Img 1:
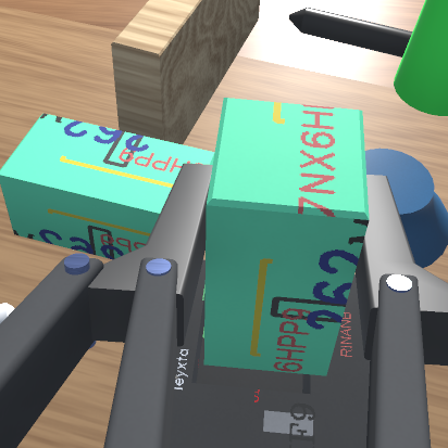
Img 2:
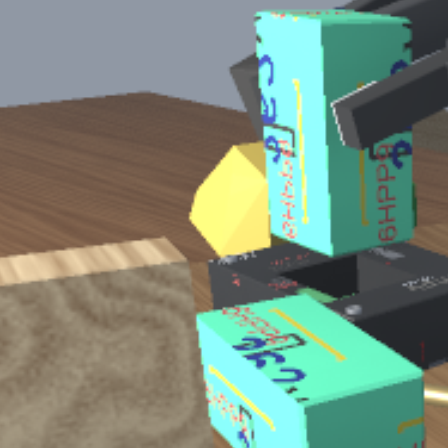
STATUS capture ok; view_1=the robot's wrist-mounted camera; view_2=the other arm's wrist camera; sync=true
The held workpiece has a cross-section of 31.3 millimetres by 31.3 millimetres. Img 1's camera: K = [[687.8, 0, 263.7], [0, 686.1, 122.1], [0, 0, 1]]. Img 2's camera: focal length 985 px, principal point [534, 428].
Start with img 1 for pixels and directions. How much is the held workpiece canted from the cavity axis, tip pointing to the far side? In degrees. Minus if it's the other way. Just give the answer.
1
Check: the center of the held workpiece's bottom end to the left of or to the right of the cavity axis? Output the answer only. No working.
right
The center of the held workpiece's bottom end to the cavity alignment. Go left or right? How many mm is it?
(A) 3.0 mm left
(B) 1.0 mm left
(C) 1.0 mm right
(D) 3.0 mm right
A
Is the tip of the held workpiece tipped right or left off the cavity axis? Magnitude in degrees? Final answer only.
0°
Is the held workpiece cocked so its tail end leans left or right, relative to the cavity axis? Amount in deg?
0°
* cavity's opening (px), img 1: [255, 334]
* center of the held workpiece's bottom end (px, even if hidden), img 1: [268, 317]
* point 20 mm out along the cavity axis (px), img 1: [260, 295]
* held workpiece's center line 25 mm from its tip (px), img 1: [275, 264]
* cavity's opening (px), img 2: [347, 275]
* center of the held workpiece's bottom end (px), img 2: [342, 238]
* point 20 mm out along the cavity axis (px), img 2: [343, 213]
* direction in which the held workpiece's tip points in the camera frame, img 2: [-0.05, 0.89, 0.45]
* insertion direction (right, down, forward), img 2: [-0.03, 0.89, 0.46]
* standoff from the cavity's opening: 11.3 mm
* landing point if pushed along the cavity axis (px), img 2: [344, 272]
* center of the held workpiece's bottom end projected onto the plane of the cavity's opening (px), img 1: [265, 339]
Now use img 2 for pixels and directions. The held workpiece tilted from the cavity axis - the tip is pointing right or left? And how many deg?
left, 1°
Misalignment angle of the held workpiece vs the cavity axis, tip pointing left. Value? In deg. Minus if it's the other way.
1
